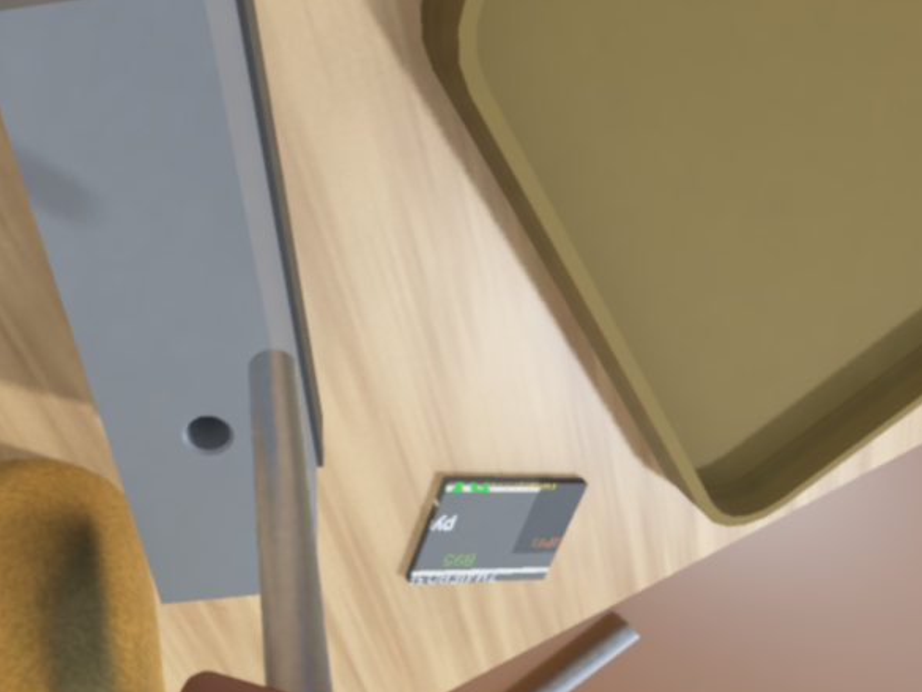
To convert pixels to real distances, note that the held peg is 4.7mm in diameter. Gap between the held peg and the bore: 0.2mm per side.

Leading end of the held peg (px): (272, 368)
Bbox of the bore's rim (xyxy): [185, 418, 230, 452]
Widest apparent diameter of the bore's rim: 44 px
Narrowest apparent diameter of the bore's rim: 34 px
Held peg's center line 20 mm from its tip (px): (284, 521)
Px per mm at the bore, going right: 8.8
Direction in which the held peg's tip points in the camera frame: [-0.07, -0.63, 0.78]
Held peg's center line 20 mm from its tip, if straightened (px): (265, 513)
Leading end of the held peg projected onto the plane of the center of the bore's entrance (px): (274, 308)

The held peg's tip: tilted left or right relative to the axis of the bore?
Left

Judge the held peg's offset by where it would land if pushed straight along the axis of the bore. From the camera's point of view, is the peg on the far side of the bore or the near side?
The near side

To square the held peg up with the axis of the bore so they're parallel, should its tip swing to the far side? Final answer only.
Yes

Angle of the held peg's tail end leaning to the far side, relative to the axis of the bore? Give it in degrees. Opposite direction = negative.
2

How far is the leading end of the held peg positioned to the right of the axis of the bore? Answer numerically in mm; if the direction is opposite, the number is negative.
6.0

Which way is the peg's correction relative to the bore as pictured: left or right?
Left
